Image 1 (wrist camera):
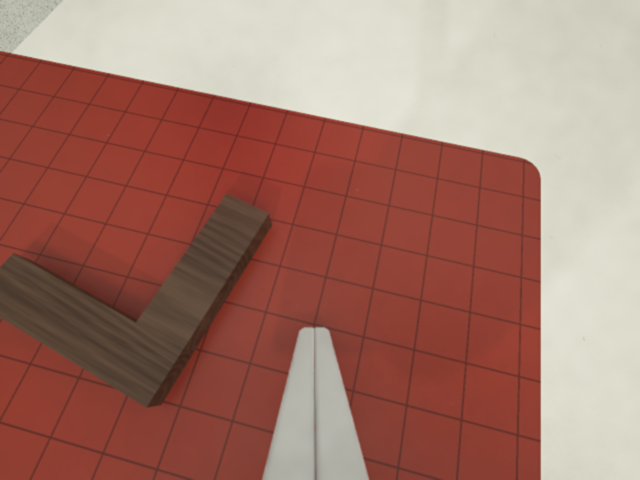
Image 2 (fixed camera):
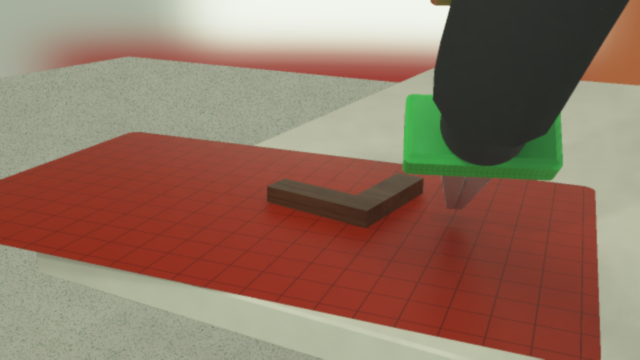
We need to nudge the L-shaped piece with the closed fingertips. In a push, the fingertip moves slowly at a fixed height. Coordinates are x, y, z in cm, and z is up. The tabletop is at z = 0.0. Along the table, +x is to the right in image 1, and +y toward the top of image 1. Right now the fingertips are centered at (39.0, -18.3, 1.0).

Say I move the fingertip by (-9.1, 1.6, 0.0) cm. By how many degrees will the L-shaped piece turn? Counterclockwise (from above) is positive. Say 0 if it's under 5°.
0

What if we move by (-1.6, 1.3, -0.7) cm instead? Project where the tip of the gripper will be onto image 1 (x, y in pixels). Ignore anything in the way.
(283, 306)

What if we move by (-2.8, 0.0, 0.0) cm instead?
(255, 330)
